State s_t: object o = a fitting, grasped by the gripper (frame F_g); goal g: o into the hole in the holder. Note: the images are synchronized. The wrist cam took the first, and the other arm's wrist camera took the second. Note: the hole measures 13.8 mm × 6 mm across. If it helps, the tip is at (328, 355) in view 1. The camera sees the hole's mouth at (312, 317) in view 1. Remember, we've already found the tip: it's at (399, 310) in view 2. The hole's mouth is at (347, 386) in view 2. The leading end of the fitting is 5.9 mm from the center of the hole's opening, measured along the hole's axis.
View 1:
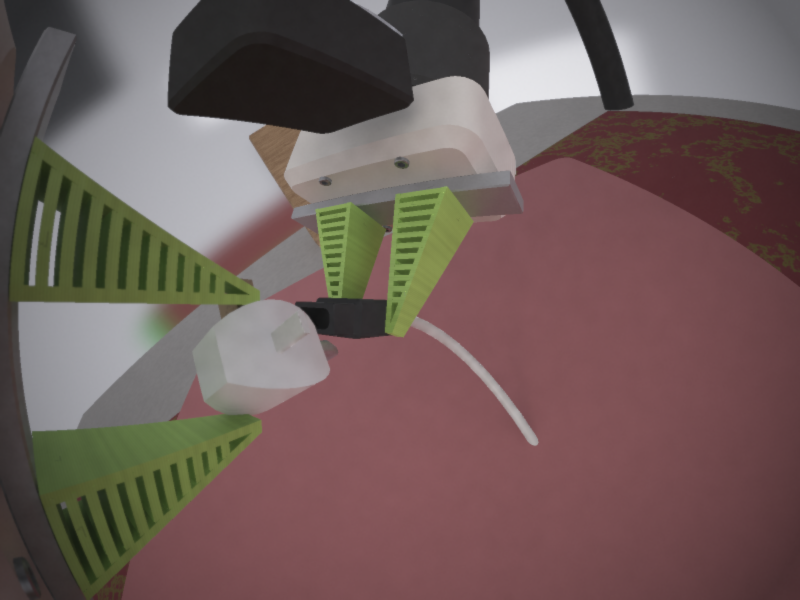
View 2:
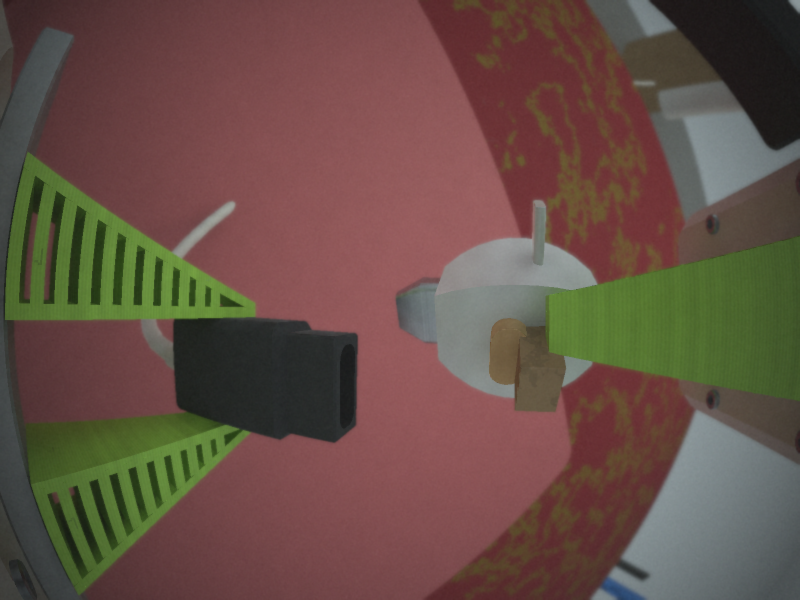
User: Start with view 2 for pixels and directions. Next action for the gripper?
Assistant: Roll the fitting 31° clockwise, as seen from its tail end. Move the fitting 13.6 mm down in the image and 6.9 mm toward the camera. Then guide it straight in.
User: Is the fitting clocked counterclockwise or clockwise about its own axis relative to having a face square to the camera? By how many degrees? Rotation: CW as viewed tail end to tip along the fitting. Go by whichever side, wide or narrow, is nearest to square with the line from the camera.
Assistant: 32° counterclockwise
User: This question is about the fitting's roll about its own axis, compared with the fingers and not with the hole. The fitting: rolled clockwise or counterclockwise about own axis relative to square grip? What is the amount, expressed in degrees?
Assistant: 31° counterclockwise
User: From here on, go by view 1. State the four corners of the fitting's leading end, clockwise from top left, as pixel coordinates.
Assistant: (318, 355), (335, 344), (339, 354), (321, 364)
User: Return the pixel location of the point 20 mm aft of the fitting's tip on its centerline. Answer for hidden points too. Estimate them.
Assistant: (264, 361)
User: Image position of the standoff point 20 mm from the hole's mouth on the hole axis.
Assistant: (255, 318)
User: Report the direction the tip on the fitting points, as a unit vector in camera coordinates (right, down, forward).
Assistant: [0.54, 0.05, 0.84]
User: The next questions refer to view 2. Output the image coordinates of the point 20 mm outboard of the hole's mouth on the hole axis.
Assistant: (473, 398)
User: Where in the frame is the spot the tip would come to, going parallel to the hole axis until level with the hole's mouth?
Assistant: (368, 308)
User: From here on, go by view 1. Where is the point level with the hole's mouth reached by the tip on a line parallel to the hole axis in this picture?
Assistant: (343, 352)
